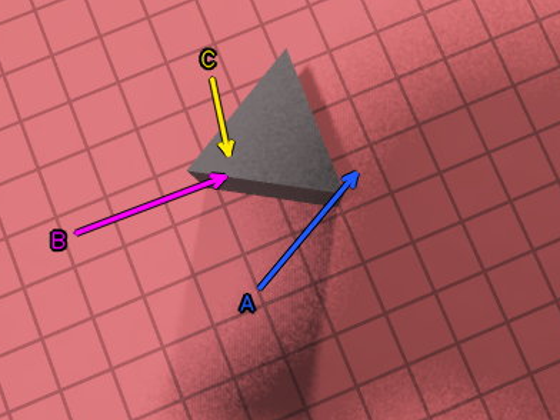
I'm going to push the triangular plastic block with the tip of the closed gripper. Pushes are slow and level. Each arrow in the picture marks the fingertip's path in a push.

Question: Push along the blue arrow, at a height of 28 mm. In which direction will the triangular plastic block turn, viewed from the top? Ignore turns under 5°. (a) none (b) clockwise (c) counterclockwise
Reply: c
